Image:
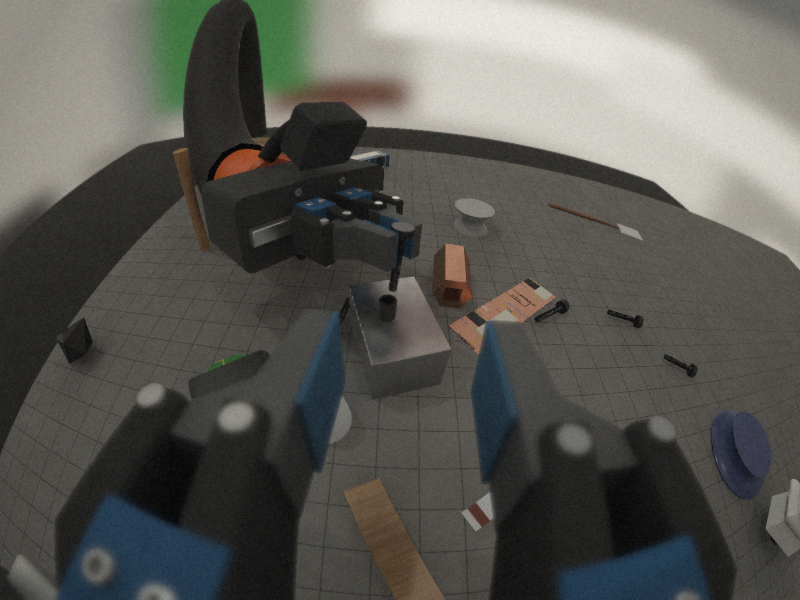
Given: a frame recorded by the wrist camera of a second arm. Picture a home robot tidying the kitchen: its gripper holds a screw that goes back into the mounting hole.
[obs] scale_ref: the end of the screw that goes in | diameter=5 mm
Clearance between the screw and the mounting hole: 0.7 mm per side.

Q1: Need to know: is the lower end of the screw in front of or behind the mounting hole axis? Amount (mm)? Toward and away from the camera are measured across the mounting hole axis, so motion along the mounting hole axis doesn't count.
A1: Behind, 1.9 mm
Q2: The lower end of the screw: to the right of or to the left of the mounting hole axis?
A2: Right
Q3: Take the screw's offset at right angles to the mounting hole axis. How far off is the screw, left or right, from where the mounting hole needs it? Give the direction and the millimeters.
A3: 2.0 mm right
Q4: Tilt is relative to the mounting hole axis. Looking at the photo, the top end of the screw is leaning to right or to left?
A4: right
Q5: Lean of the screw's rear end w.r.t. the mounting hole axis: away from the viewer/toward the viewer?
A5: Away
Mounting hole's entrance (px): (388, 300)
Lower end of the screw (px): (392, 289)
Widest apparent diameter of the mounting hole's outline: 11 px
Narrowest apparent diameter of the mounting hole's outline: 8 px
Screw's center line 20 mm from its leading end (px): (397, 258)
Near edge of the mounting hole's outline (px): (387, 303)
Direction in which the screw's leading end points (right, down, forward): [-0.15, 0.79, 0.59]
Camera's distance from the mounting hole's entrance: 18.7 cm
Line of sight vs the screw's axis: 55 degrees
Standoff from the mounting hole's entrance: 6.6 mm
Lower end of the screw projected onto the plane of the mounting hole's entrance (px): (391, 298)
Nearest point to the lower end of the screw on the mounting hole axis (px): (388, 291)
